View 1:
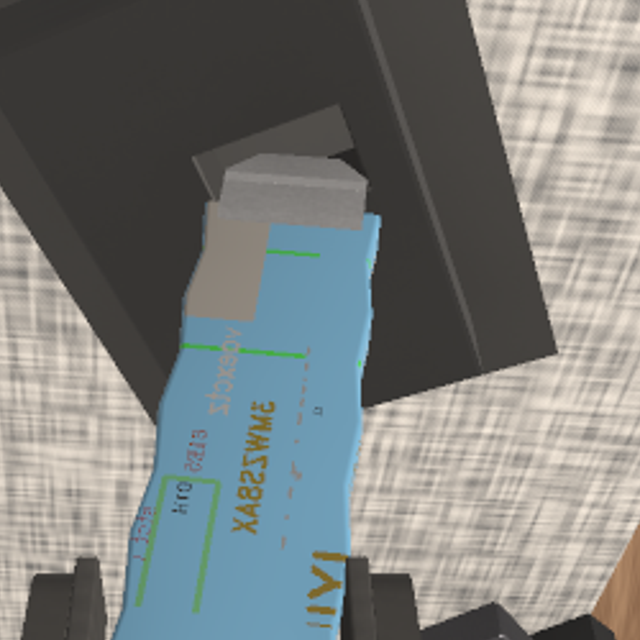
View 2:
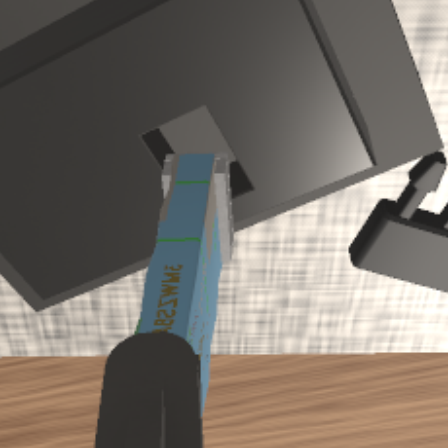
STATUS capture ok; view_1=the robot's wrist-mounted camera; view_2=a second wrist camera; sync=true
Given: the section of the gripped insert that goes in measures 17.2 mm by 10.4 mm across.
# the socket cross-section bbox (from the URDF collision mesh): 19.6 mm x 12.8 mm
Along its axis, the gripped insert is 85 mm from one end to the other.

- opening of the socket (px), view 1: (283, 173)
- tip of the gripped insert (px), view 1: (300, 175)
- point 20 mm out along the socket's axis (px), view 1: (287, 266)
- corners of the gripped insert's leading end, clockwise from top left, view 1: (261, 153), (340, 158), (337, 197), (261, 191)
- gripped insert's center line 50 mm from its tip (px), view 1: (252, 481)
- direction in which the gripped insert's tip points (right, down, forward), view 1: [0.13, -0.79, 0.60]
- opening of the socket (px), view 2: (198, 163)
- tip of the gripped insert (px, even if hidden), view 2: (204, 178)
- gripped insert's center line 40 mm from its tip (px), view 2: (181, 315)
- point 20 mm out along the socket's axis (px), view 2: (199, 235)
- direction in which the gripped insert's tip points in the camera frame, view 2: [0.10, -0.65, 0.75]
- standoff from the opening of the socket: 1.9 mm
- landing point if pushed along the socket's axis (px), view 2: (204, 172)
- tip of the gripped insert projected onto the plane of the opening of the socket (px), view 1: (299, 167)
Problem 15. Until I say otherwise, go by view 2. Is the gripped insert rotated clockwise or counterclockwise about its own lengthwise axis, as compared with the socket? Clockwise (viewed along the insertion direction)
clockwise
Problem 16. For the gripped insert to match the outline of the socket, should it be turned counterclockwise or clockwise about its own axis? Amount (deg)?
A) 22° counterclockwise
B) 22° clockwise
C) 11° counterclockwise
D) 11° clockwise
A
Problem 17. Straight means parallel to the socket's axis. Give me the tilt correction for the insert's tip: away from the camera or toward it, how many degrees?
Toward the camera, 7°
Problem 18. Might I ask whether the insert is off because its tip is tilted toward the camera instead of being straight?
No
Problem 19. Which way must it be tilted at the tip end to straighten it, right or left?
left
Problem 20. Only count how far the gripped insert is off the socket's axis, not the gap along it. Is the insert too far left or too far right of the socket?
right
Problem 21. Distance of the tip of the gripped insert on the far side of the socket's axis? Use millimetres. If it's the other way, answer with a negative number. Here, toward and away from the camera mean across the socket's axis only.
2.0
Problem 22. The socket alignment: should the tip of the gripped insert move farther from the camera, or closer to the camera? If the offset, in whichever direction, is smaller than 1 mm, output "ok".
closer
